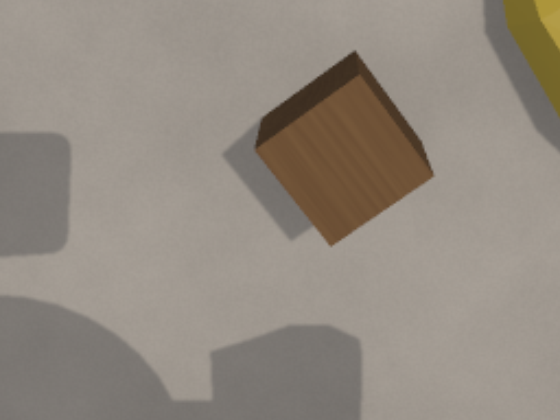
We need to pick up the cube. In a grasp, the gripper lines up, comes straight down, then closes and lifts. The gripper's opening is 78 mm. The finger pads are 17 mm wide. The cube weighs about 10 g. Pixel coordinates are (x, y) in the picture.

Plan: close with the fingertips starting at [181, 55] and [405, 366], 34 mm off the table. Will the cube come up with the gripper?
No.
